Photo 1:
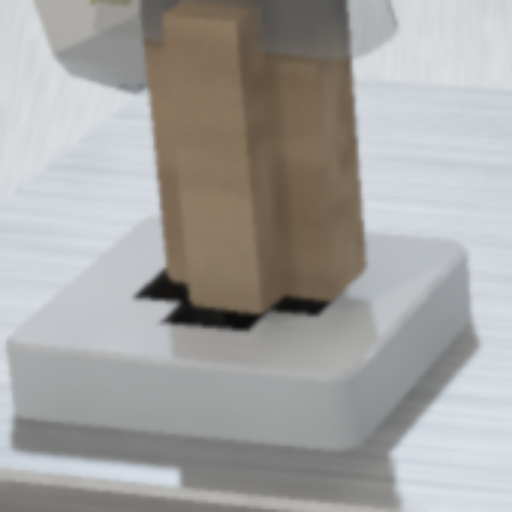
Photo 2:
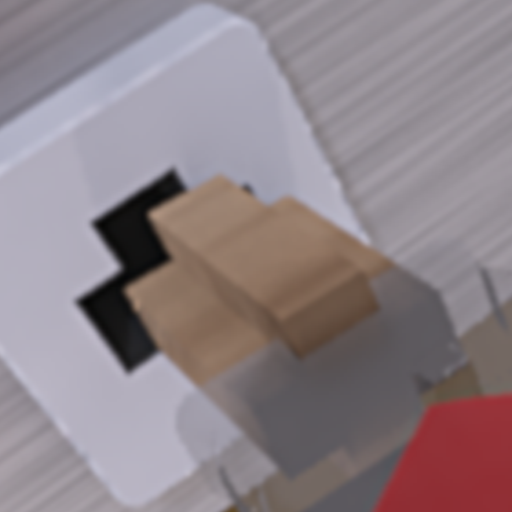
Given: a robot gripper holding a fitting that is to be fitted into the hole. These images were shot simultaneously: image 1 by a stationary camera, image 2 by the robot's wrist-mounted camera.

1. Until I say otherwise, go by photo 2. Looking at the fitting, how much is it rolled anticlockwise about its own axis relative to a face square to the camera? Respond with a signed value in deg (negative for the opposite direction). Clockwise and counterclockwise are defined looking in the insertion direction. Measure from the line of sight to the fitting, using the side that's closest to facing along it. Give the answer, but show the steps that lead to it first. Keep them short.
Across its tip, its midline runs from (146, 318) to (298, 228)
Square to the camera, that would run from (168, 342) to (279, 202)
So it's rolled about 22° clockwise
Answer: -22
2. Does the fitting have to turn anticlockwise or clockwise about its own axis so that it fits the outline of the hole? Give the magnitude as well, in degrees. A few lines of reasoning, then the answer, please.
Across its tip, its midline runs from (146, 318) to (298, 228)
Matched to the hole, that would run from (149, 324) to (295, 223)
So it's rolled about 4° clockwise
Answer: anticlockwise, 4°
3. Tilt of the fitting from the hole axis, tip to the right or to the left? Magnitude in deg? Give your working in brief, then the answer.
Tip at (223, 272)
20 mm back along its center line: (345, 370)
If it were straight, that would be at (345, 370)
The difference has a component of 0.0 px to the right
At about 14.49 px/mm, that's 0.0 / 14.49 = 0.0 mm
Its rear end leans asin(0.0 / 20) = 0° that way
Answer: 0°
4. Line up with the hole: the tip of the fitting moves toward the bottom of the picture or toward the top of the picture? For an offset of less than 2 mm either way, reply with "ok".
ok
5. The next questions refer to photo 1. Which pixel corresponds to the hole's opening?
(242, 289)
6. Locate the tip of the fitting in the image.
(267, 277)
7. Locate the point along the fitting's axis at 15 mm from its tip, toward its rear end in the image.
(251, 89)
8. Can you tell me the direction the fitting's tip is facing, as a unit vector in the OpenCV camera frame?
[0.01, 0.87, 0.49]
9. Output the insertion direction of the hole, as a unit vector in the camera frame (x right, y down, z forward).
[0.01, 0.87, 0.49]
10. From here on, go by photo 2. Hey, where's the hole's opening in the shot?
(187, 280)
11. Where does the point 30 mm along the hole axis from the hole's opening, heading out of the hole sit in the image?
(376, 440)
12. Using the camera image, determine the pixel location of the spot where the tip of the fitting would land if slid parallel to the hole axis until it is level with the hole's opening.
(216, 267)
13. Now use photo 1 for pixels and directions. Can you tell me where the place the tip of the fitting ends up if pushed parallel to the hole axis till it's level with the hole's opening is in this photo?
(269, 294)
